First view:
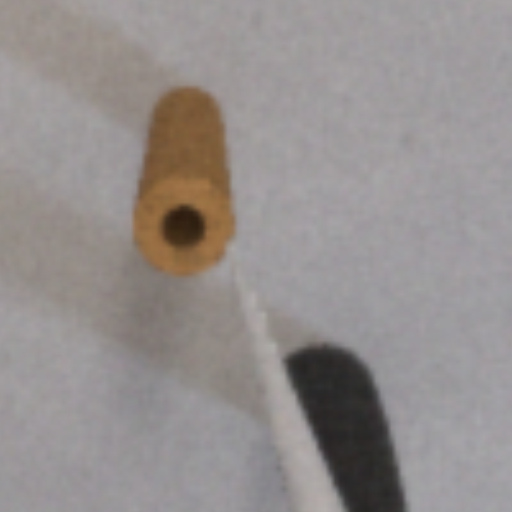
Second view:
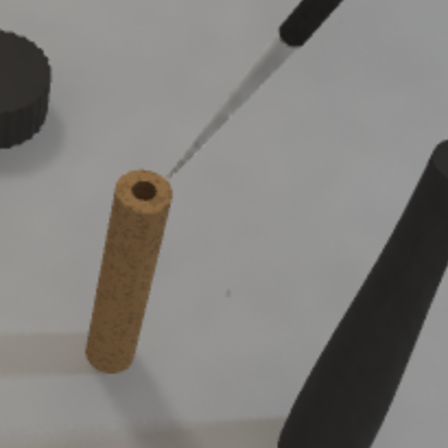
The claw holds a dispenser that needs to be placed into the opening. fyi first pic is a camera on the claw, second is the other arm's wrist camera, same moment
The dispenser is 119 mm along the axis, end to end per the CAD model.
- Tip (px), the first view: (228,245)
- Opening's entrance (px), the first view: (183,227)
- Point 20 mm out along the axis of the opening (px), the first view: (181,275)
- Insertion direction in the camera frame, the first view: [-0.02, -0.29, 0.96]
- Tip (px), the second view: (169,176)
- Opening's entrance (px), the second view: (144,190)
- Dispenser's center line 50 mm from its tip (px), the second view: (278,51)
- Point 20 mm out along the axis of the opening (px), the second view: (156,133)
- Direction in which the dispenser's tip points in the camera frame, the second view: [-0.27, 0.47, 0.84]
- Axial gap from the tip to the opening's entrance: 2.8 mm
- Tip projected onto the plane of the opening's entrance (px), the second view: (167,184)
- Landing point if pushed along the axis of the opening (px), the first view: (227,239)
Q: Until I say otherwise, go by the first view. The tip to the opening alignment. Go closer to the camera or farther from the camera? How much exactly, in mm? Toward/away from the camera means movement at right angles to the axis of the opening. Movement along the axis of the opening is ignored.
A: Closer, 1.7 mm
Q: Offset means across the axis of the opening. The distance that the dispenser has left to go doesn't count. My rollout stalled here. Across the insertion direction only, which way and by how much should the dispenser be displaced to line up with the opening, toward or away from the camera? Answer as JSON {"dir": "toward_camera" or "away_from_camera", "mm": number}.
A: {"dir": "toward_camera", "mm": 1.7}
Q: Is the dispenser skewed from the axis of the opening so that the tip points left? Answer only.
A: Yes
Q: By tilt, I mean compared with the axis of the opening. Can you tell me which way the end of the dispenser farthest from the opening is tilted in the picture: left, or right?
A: Right
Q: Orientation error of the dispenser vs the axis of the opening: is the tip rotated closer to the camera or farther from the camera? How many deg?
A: Closer, 16°
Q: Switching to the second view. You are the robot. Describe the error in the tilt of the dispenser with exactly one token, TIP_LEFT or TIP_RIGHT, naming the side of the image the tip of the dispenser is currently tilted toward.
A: TIP_LEFT
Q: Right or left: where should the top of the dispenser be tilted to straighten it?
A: left
